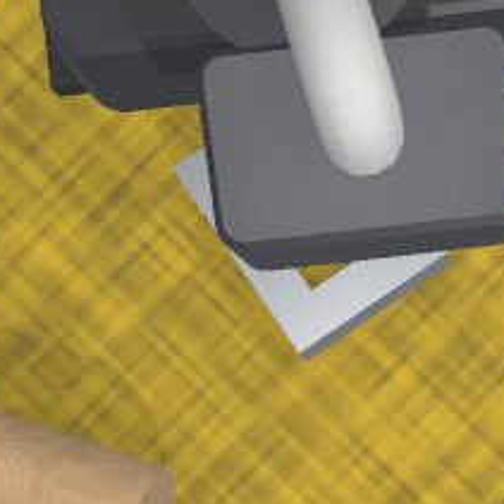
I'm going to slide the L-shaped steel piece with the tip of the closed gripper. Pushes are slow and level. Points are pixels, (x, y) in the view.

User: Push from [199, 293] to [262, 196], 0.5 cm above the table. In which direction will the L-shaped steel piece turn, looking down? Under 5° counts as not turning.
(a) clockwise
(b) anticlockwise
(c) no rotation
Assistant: a
